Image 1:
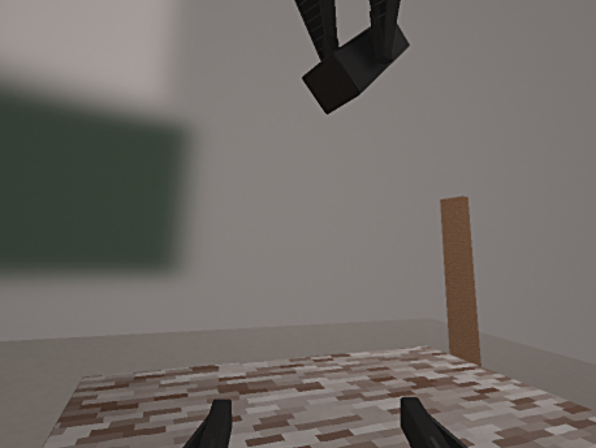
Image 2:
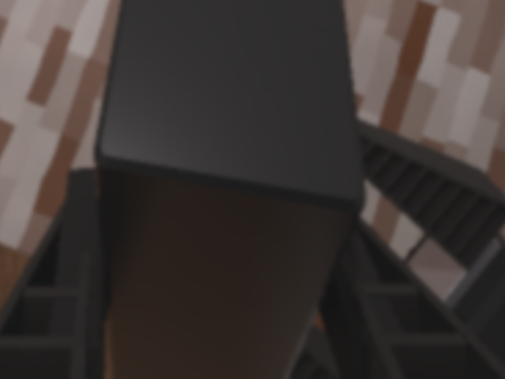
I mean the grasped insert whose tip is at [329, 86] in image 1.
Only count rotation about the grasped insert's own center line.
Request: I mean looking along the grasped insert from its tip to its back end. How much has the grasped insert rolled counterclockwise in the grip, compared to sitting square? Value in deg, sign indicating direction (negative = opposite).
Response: 10
